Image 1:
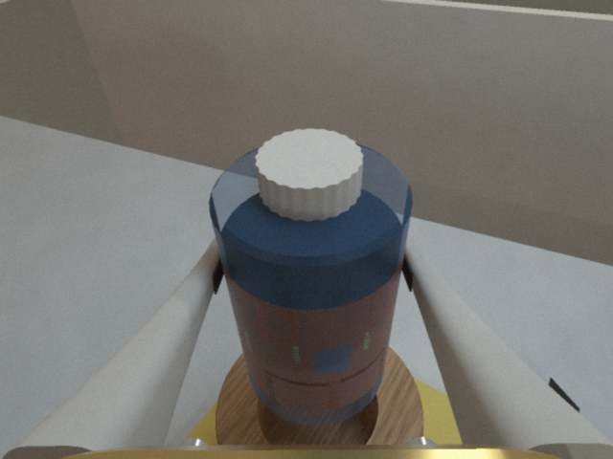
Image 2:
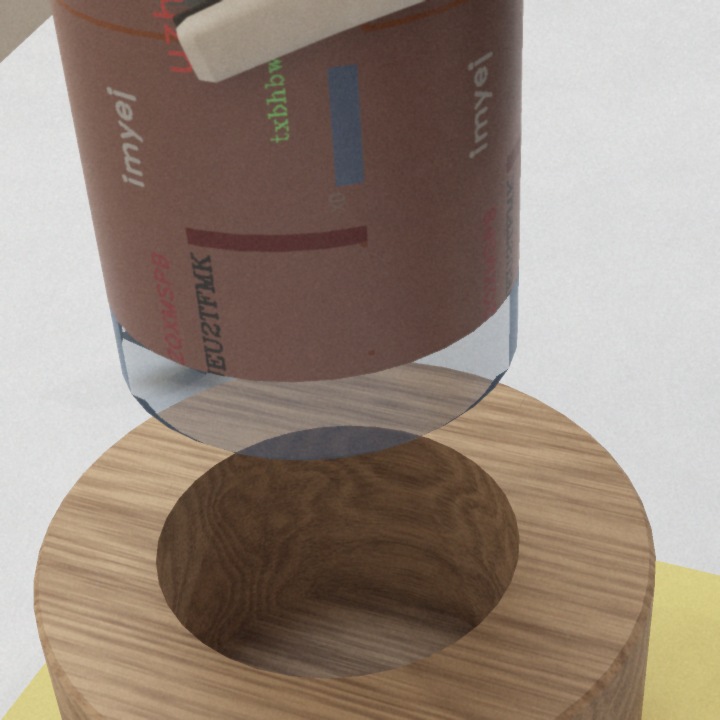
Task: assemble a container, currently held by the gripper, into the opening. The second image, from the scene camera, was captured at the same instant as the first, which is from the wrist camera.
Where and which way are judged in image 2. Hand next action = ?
It's lined up and straight, so guide it straight in.
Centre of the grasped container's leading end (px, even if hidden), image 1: (315, 360)
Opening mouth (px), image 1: (317, 402)
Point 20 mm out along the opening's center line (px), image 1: (316, 384)
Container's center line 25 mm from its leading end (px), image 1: (314, 330)
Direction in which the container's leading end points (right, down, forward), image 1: [0.03, 0.73, 0.68]
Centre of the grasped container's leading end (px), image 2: (319, 341)
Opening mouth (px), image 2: (337, 538)
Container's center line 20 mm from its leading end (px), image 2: (310, 237)
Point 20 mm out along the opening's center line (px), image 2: (330, 455)
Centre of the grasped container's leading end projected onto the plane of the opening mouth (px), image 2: (336, 538)
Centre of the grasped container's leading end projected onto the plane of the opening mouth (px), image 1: (317, 402)
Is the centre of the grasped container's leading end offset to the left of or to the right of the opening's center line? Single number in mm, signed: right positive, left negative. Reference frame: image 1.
0
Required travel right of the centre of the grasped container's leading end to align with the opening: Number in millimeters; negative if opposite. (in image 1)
0
